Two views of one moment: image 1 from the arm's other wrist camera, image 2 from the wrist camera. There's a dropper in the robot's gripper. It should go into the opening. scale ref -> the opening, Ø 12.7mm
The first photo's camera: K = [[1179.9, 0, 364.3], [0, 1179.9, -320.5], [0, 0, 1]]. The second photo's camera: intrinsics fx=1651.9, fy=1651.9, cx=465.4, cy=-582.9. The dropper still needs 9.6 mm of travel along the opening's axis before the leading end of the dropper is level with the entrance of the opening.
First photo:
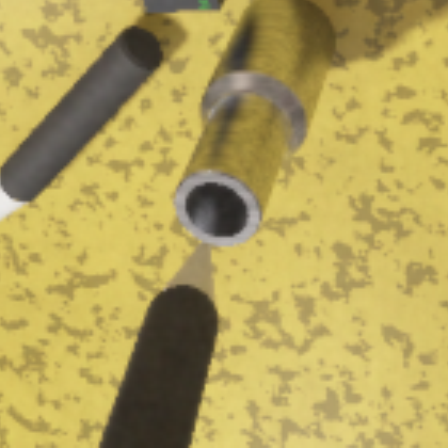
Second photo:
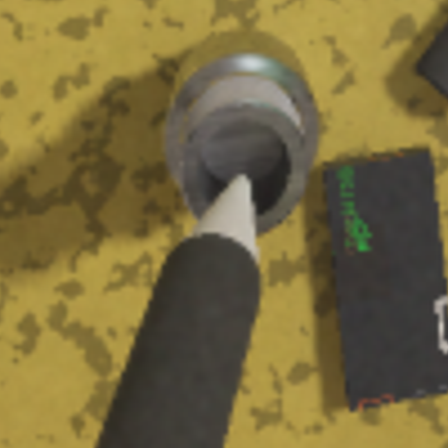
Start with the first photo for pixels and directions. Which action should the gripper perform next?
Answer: Tilt the dropper's rear end 3° left and 18° away from the camera, pivoting on its tip. Then guide it straight in.
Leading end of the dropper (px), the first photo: (204, 247)
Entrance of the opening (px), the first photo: (216, 210)
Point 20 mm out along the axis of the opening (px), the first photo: (184, 291)
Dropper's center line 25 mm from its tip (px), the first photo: (181, 325)
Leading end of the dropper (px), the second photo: (241, 184)
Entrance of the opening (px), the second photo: (244, 169)
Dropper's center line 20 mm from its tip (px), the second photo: (215, 266)
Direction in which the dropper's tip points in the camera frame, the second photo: [0.02, -0.03, 1.00]
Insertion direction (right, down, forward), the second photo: [-0.14, 0.24, 0.96]
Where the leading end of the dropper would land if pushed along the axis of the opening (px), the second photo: (240, 169)
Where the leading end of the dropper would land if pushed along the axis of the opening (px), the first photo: (219, 210)
